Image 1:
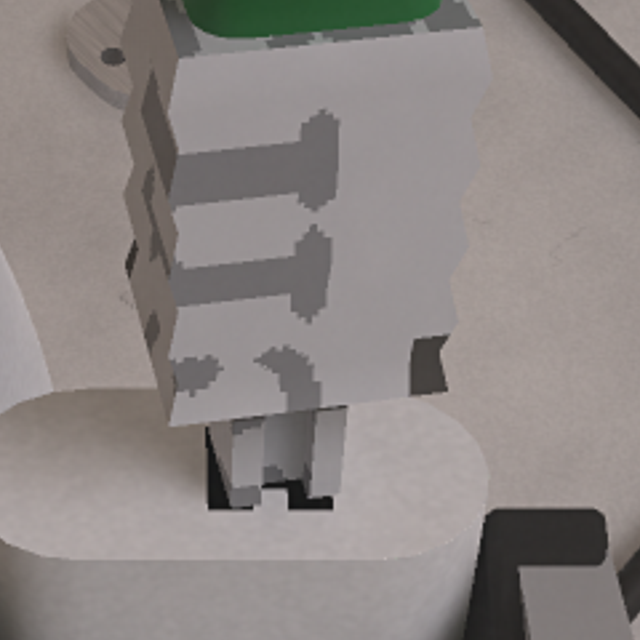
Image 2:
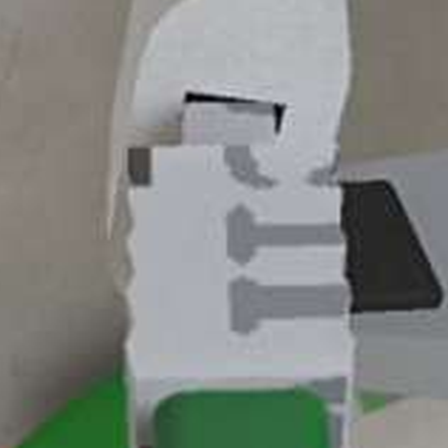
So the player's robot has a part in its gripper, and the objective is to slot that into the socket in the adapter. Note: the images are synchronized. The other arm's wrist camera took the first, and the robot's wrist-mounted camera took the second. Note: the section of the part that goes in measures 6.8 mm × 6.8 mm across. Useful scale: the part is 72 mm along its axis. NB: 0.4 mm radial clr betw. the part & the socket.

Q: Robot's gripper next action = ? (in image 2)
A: Turn the part 10° clockwise, as seen from its tail end. Then slide it straight in.
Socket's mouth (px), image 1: [268, 468]
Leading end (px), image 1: [273, 465]
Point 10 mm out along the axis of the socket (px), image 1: [275, 340]
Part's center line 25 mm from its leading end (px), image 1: [292, 114]
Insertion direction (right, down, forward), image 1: [0.00, 0.67, 0.74]
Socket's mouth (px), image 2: [226, 139]
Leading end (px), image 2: [227, 138]
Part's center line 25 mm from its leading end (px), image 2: [236, 370]
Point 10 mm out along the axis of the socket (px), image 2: [228, 225]
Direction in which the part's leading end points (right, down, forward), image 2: [0.01, -0.79, 0.62]
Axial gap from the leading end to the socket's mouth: 0.0 cm
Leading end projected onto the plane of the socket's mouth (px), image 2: [227, 136]
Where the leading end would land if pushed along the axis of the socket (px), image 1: [273, 468]
